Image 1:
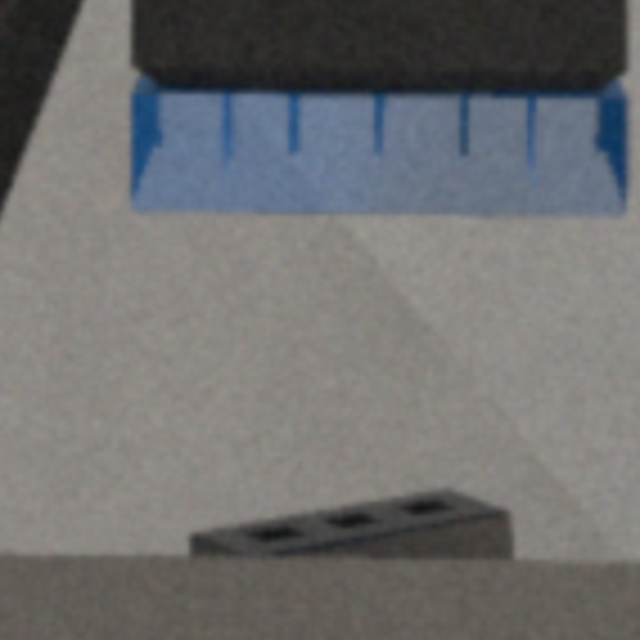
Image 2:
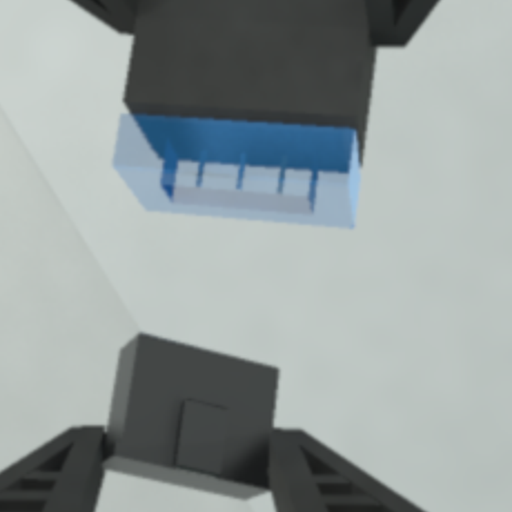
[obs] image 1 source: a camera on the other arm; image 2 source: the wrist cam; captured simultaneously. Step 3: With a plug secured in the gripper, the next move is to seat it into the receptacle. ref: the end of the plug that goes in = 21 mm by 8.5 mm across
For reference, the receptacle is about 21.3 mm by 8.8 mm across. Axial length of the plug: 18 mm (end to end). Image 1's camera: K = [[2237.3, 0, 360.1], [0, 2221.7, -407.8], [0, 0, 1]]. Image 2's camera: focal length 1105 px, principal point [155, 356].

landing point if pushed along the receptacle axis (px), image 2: [223, 194]
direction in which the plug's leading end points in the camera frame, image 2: [0.14, -0.94, 0.32]
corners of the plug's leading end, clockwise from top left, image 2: [120, 347], [139, 330], [280, 367], [255, 381]

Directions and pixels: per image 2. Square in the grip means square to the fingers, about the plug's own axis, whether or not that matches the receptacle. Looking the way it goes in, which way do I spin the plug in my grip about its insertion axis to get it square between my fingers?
Counterclockwise

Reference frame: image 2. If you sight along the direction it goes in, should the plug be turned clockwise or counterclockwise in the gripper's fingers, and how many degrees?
Counterclockwise, 21 degrees
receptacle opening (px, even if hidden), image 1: [378, 174]
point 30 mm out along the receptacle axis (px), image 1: [375, 594]

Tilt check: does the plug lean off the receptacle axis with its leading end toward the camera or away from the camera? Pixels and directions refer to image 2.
away

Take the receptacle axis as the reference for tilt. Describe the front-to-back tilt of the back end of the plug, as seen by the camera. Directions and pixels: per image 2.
Leaning toward the camera
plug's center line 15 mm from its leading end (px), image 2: [185, 460]
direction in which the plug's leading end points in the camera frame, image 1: [-0.03, -0.99, 0.16]
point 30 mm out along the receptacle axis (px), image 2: [207, 403]
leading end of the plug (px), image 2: [199, 357]

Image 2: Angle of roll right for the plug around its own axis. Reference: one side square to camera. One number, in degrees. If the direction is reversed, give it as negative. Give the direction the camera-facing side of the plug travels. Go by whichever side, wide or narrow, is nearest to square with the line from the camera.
19
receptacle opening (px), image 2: [237, 199]
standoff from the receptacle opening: 0.0239 m
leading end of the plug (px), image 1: [352, 520]
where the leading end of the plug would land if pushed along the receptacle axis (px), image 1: [354, 182]

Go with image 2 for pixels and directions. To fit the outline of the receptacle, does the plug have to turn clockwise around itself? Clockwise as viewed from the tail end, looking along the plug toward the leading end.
no

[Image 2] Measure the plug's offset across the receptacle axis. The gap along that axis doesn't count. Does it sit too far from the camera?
No.

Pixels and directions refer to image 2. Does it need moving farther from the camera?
Yes.
